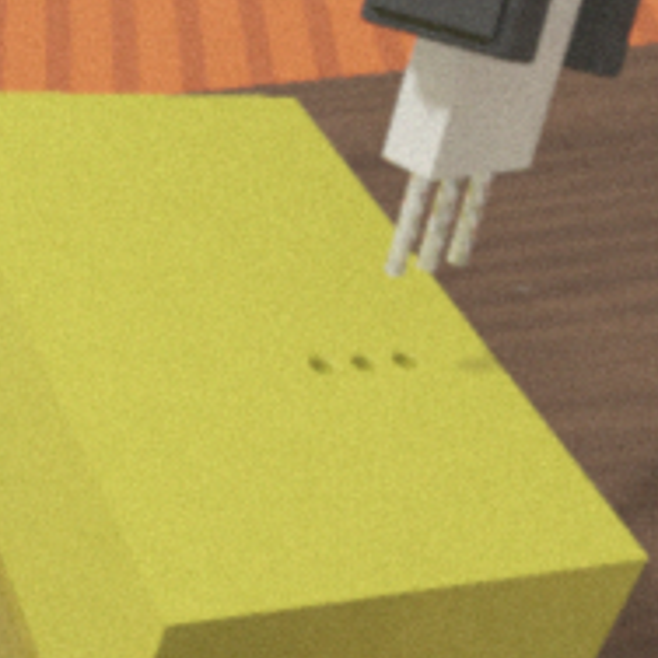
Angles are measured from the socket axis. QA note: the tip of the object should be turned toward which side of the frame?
Left

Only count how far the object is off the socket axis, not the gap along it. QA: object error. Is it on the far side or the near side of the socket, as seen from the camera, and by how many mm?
Far side, 4.4 mm

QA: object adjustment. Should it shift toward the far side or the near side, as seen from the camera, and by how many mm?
Near side, 4.4 mm

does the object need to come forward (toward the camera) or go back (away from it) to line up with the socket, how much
forward, 4.4 mm

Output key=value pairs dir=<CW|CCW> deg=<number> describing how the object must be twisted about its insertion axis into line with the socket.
dir=CW deg=17

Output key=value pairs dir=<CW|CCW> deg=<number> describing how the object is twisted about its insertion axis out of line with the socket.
dir=CCW deg=17

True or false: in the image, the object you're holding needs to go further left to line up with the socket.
True

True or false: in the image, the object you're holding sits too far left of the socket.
False

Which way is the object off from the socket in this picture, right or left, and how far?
Right, 2.3 mm

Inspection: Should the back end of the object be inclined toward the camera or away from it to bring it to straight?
The back end should be inclined 11° toward the camera.
